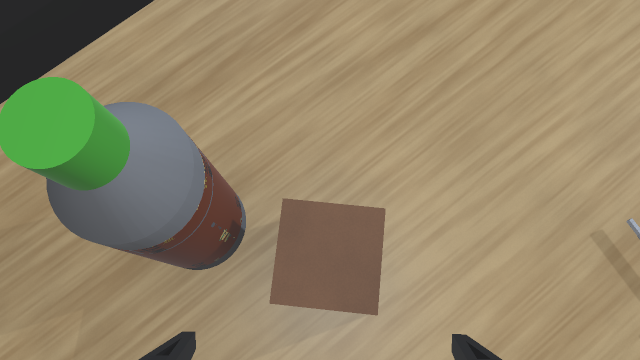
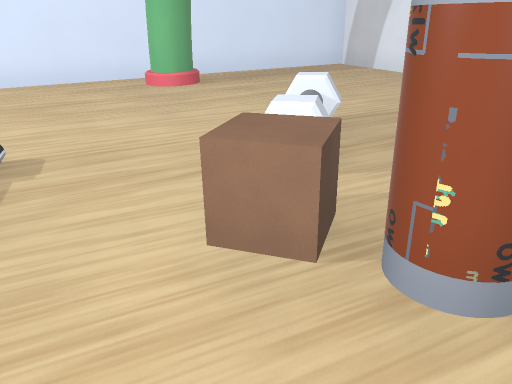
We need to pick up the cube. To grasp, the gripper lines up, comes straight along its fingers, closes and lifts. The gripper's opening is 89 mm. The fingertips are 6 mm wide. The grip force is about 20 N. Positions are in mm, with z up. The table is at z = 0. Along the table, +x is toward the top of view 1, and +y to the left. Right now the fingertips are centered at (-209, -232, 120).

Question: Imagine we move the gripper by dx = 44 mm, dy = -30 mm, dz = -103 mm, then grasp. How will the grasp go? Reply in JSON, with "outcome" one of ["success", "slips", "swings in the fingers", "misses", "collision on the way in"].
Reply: {"outcome": "collision on the way in"}
